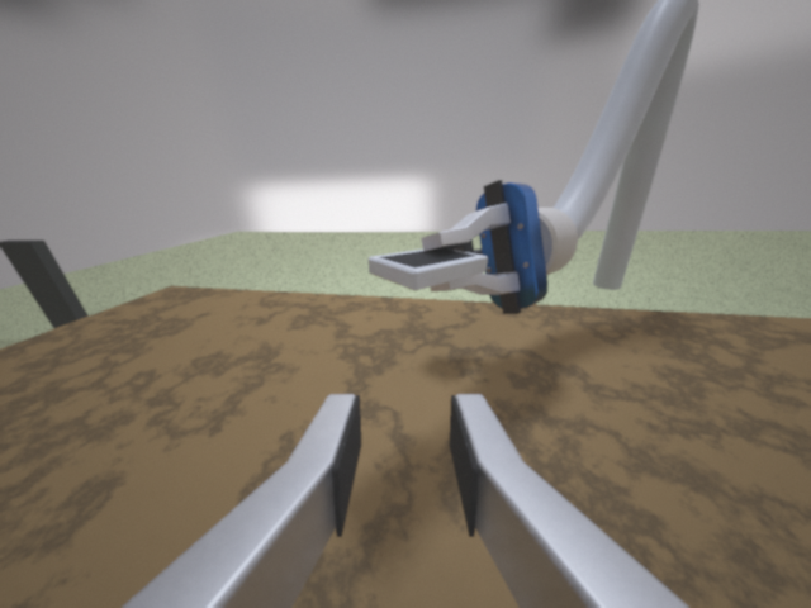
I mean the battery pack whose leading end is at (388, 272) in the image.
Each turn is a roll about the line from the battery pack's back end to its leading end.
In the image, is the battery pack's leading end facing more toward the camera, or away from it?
toward
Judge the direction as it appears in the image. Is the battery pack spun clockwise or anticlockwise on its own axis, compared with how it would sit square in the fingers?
clockwise
